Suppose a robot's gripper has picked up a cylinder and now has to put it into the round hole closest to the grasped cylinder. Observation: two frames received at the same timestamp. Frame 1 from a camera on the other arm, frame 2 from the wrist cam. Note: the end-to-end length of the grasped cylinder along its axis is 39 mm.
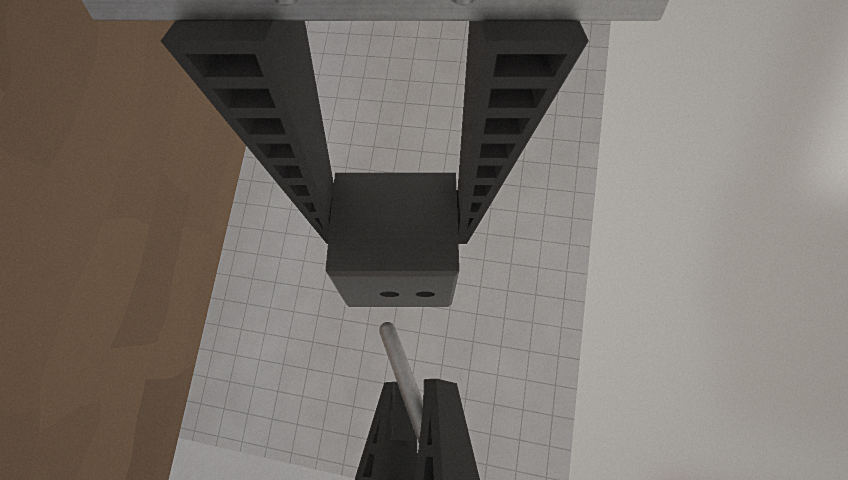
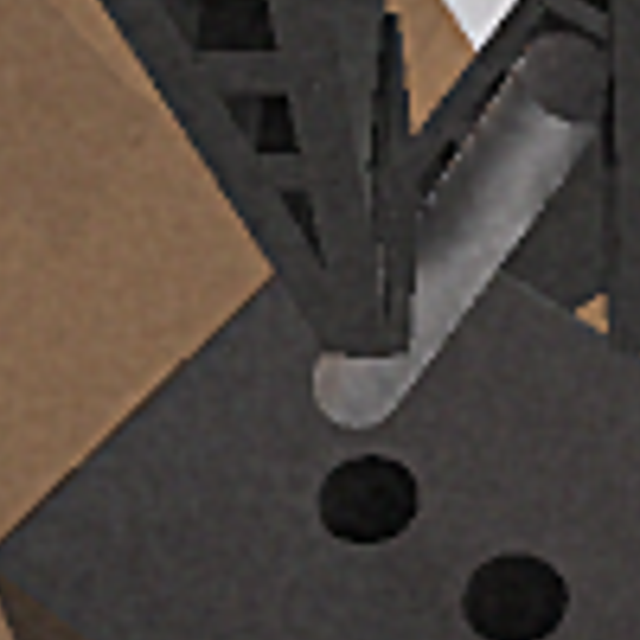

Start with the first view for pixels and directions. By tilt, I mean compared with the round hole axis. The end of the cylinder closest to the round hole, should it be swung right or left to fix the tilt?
It should be swung right.

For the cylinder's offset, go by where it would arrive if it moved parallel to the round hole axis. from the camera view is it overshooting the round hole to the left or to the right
to the left

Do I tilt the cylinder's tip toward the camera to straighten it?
Yes.
